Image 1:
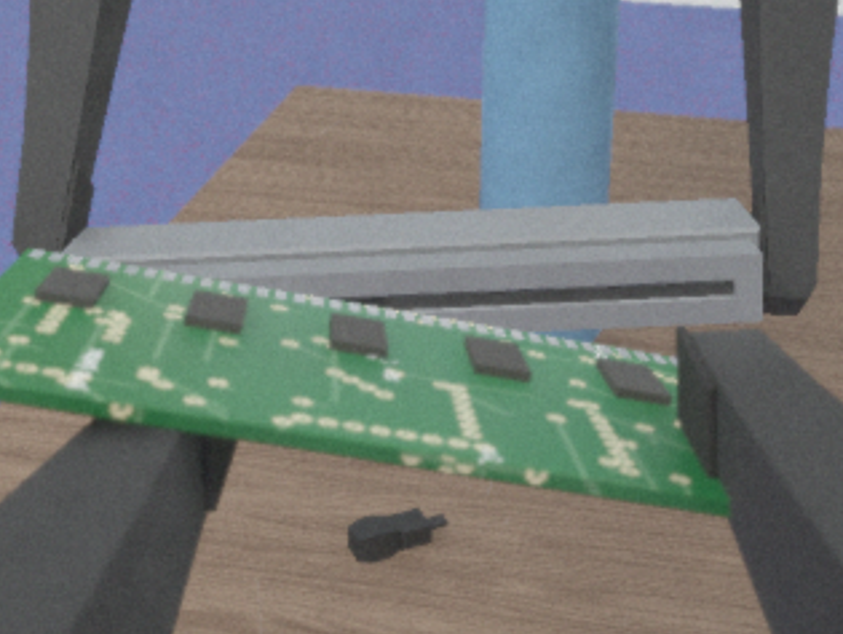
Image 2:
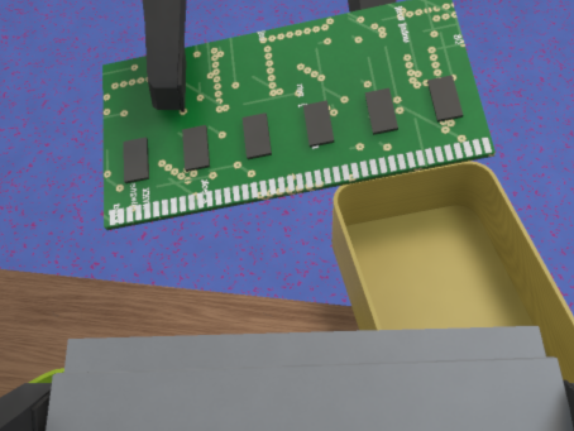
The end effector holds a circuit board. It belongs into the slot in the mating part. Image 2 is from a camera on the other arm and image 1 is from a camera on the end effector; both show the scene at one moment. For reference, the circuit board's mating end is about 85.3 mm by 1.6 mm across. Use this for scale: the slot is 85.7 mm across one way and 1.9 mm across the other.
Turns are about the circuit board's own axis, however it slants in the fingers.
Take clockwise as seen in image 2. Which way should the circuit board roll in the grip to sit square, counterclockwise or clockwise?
clockwise
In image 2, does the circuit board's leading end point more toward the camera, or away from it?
toward
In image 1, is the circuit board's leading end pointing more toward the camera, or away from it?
away
